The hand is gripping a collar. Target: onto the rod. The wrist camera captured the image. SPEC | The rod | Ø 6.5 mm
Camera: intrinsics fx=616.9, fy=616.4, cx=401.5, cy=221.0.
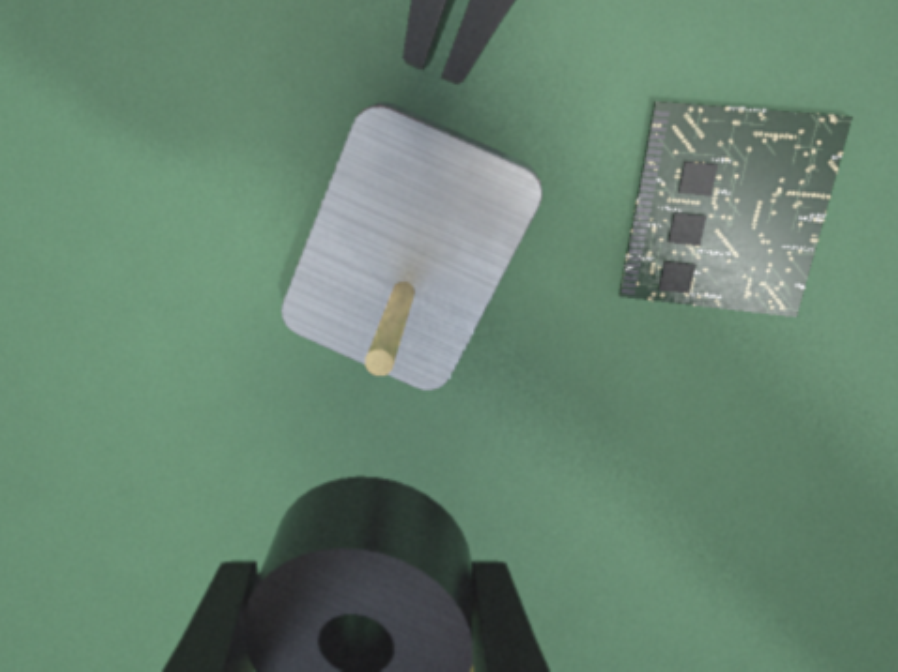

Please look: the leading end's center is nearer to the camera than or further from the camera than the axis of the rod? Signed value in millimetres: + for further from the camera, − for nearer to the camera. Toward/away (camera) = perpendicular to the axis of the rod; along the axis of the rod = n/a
-4.4

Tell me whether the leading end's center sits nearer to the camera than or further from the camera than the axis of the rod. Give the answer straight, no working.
nearer

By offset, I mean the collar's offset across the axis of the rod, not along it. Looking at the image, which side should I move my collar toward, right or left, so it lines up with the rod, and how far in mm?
Left, 8.0 mm

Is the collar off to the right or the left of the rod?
It's off to the right.

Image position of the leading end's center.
(371, 560)

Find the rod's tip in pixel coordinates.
(379, 362)

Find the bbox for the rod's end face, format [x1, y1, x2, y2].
[364, 349, 393, 375]

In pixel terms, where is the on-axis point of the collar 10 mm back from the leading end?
(359, 626)

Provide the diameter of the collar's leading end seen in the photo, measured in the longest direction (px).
199 px

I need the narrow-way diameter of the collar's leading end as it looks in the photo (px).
161 px

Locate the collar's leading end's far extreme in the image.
(349, 634)

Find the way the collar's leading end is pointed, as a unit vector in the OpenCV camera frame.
[0.10, -0.26, 0.96]

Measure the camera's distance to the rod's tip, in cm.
14.1 cm

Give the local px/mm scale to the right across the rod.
4.5

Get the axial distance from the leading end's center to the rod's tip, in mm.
55.7 mm

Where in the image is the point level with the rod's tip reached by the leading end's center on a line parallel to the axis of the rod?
(418, 356)
